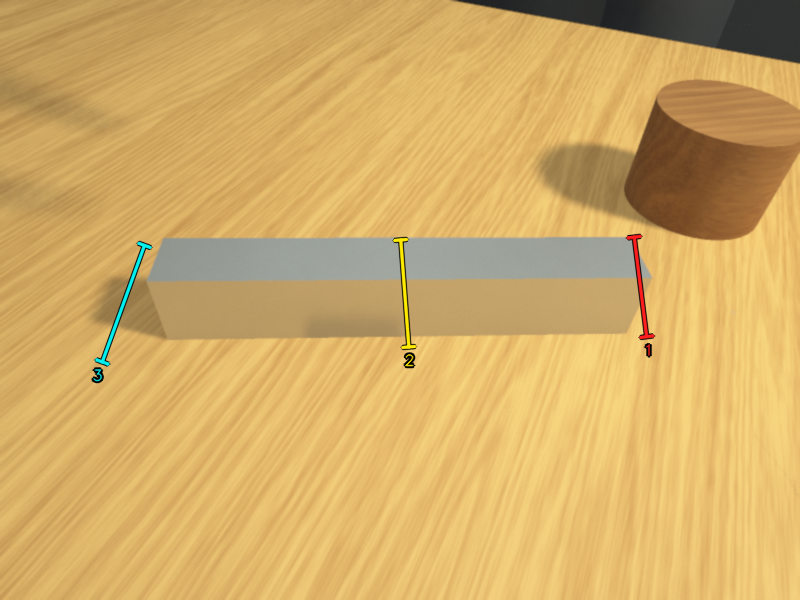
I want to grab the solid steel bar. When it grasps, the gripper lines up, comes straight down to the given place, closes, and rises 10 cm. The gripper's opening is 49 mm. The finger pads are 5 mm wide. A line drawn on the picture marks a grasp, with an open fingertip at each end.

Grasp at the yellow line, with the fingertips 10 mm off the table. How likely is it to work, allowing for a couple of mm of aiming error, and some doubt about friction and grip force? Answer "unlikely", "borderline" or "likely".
likely

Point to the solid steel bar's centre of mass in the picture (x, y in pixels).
(403, 287)
